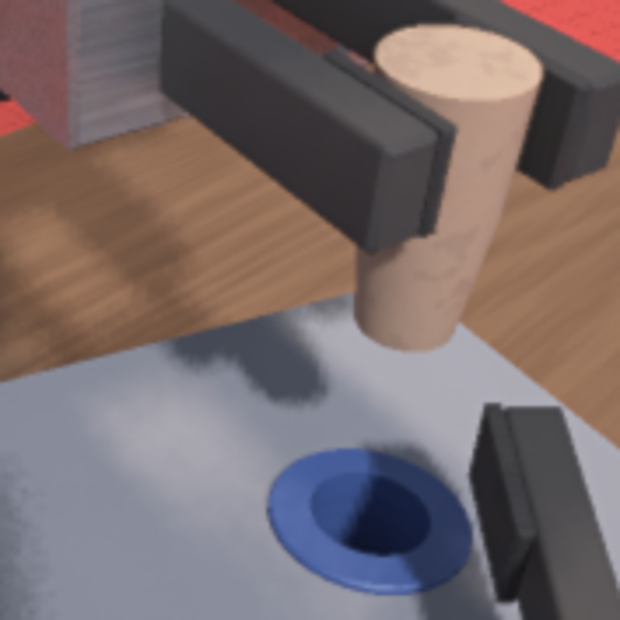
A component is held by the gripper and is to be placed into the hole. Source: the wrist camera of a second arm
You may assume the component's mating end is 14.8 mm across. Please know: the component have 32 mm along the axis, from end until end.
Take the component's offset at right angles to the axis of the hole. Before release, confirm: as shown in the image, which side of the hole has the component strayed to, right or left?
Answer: Left
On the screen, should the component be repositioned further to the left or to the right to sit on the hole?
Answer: It should be repositioned further to the right.
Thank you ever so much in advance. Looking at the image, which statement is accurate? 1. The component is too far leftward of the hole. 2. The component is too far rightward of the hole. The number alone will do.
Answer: 1
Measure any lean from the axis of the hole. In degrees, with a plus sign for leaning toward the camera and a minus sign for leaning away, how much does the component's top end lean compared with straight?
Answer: +5°
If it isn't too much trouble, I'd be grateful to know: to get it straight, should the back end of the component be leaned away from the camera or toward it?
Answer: Away
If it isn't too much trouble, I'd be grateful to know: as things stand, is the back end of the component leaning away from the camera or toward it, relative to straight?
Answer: Toward
